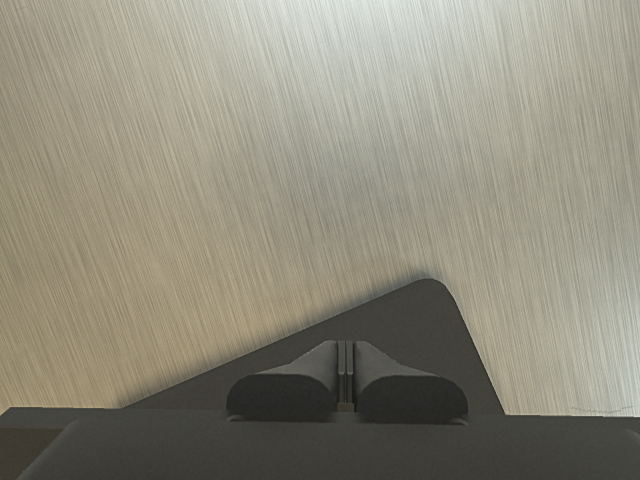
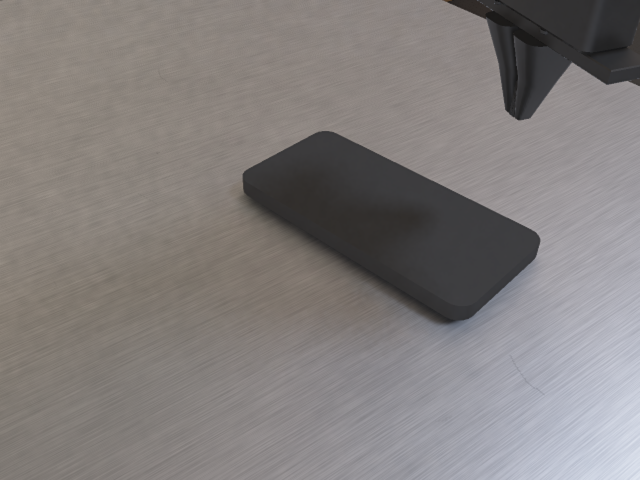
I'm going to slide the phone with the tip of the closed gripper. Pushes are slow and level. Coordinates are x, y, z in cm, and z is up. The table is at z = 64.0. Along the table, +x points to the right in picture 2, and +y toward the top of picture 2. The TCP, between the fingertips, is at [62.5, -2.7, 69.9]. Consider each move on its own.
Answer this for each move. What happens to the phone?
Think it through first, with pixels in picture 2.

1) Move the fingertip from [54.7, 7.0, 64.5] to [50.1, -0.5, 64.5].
Center of mass: [382, 211]
Path: [344, 113] to [263, 181]
Looking along the push, its line passes 6.8 cm right of the center of mass.
Pushing on the right turns it counterclockwise.
Answer: It slides, and turns counterclockwise by about 30° (seen from above).

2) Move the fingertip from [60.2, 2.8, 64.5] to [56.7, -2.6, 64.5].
Center of mass: [382, 211]
Path: [439, 149] to [387, 204]
Looking along the push, its line passes 0.1 cm right of the center of mass.
That leaves almost no lever to turn it.
Answer: It slides along with almost no turn.
